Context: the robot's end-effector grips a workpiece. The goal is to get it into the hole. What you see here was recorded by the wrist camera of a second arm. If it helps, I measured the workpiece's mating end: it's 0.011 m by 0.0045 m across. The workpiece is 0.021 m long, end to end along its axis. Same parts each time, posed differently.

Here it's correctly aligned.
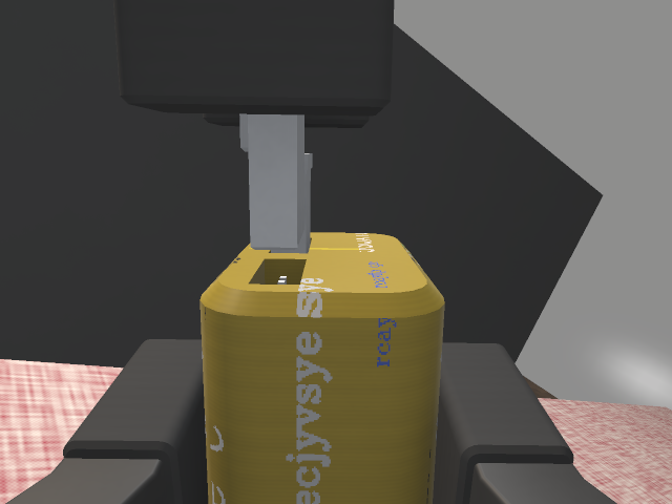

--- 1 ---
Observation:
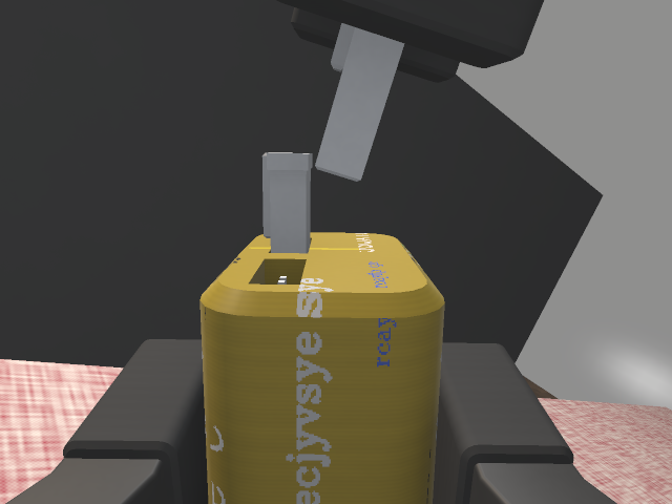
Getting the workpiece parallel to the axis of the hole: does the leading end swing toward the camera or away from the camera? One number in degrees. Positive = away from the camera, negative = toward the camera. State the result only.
-6
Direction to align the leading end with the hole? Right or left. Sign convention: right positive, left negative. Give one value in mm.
-6.1
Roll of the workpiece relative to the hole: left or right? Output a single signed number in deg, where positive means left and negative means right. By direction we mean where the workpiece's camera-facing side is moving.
+1
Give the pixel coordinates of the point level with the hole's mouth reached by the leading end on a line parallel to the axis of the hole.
x=336, y=270
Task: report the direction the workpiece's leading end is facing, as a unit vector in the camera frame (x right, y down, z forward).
[-0.29, 0.92, 0.27]
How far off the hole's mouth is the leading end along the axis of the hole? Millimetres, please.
10.9 mm

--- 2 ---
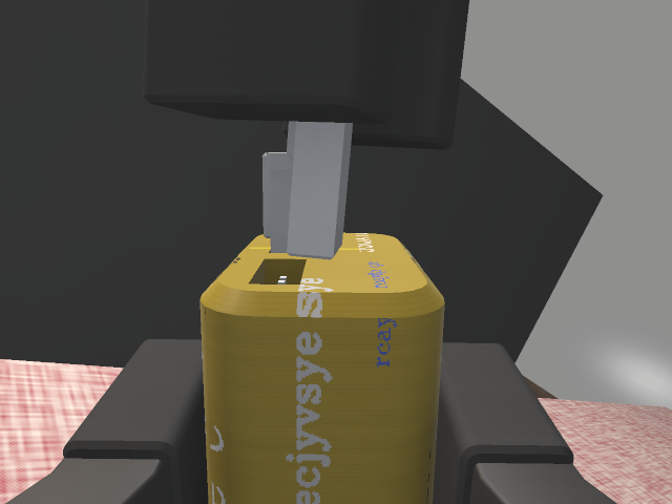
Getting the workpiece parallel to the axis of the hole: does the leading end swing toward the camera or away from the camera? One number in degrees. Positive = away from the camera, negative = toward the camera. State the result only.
+3
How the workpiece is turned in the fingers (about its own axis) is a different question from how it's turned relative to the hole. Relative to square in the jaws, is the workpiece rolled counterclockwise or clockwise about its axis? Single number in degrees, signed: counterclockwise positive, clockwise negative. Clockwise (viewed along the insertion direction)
+21
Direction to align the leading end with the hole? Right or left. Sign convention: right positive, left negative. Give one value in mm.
-3.9
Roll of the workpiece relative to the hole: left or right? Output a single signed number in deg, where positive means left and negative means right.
+5
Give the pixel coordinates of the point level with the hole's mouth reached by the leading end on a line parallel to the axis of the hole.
x=316, y=272
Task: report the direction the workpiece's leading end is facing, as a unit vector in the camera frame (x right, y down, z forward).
[-0.09, 0.99, 0.14]
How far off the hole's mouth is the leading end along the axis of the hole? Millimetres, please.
2.3 mm

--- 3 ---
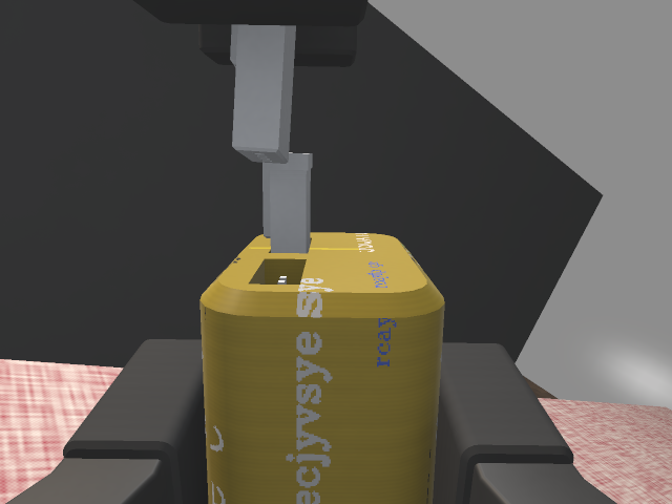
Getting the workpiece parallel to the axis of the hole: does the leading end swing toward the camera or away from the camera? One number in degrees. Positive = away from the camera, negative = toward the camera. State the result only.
+7
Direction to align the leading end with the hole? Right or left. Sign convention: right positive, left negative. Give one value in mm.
+1.7
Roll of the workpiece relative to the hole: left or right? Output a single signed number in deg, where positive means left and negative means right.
0
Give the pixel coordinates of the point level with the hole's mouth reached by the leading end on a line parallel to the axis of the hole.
x=264, y=264
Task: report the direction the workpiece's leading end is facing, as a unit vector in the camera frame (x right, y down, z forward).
[-0.06, 1.00, 0.07]
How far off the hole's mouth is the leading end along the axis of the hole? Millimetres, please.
11.9 mm

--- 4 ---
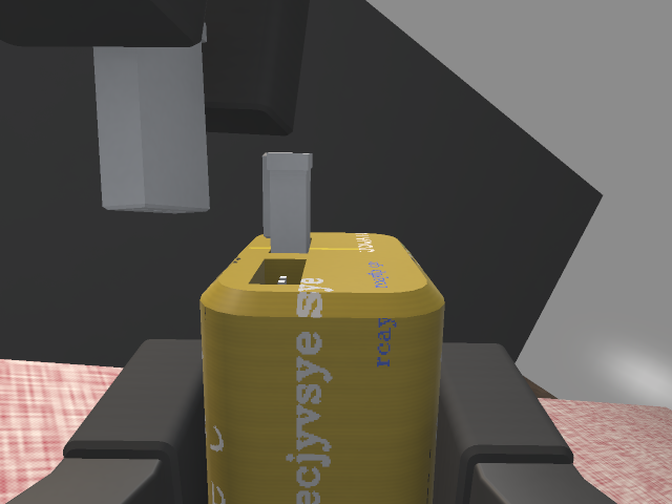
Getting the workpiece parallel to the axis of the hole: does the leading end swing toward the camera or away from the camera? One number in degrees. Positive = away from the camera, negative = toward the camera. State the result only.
+10
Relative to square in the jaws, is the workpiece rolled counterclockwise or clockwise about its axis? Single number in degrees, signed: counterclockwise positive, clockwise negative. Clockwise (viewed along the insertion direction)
-2
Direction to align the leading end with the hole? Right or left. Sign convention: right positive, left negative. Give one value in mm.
+11.9
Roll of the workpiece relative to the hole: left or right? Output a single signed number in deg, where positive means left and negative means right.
+16
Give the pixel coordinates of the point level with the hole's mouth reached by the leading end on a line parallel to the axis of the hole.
x=165, y=275
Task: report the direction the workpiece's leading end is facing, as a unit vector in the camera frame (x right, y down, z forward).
[0.04, 1.00, 0.03]
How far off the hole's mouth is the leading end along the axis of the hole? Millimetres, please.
6.6 mm

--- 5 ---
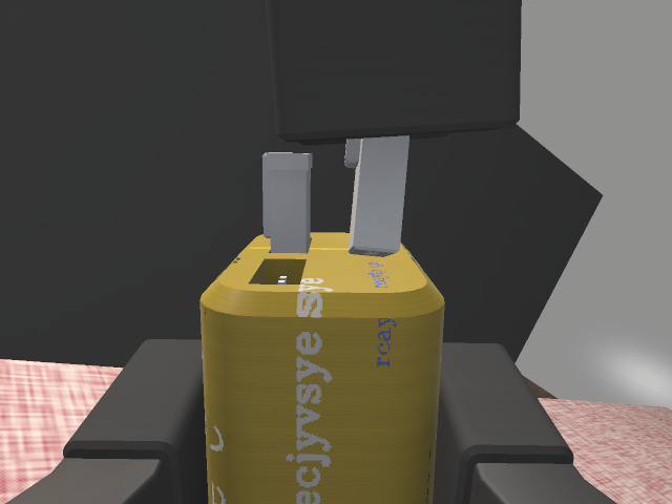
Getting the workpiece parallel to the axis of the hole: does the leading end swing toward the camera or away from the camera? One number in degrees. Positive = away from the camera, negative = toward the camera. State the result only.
+14
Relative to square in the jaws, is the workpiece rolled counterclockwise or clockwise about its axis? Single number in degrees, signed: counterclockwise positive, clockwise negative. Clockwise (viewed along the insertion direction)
-1
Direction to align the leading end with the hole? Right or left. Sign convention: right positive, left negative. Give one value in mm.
-9.7
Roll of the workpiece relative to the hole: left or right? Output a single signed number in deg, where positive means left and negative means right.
0
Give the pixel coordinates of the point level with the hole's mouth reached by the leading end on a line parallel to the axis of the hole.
x=370, y=272
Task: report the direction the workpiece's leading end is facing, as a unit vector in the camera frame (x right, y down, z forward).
[-0.09, 0.99, -0.05]
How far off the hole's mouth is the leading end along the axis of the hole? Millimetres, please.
2.1 mm

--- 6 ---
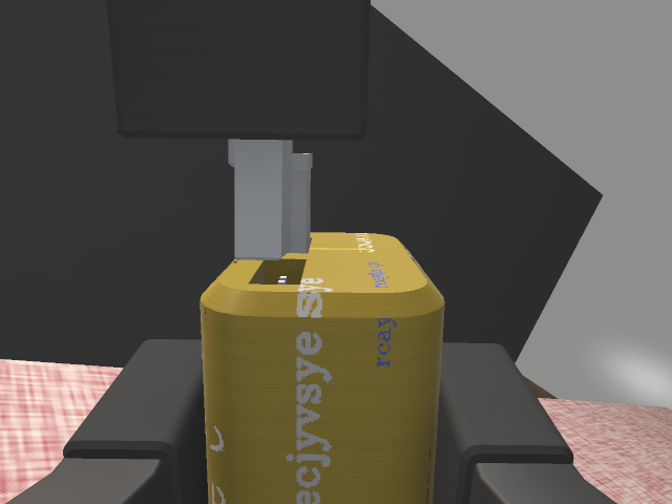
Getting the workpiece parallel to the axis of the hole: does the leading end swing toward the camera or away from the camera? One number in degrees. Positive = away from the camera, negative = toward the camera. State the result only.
+7
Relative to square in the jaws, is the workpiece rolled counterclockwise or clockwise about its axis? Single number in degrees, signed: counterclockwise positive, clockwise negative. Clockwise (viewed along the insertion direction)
0
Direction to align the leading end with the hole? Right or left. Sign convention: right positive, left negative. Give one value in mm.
+1.5
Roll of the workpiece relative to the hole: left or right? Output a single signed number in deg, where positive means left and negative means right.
0
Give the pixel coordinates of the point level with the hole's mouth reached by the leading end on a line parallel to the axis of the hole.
x=266, y=270
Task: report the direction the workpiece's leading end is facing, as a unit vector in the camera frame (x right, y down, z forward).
[-0.02, 1.00, 0.08]
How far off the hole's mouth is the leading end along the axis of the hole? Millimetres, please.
1.6 mm

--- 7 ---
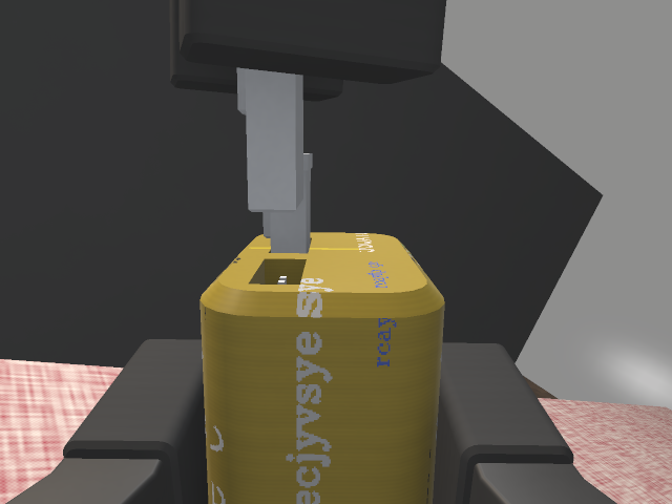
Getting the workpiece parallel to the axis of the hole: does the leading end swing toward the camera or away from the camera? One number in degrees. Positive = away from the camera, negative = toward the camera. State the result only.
0
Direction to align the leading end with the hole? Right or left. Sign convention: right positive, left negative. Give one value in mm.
+0.1
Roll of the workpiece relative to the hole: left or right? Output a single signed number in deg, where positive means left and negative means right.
0
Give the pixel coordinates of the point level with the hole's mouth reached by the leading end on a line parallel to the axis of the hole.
x=279, y=270
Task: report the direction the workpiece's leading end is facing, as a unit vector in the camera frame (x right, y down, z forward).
[-0.01, 0.98, 0.20]
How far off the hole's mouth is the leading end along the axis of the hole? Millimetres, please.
6.9 mm
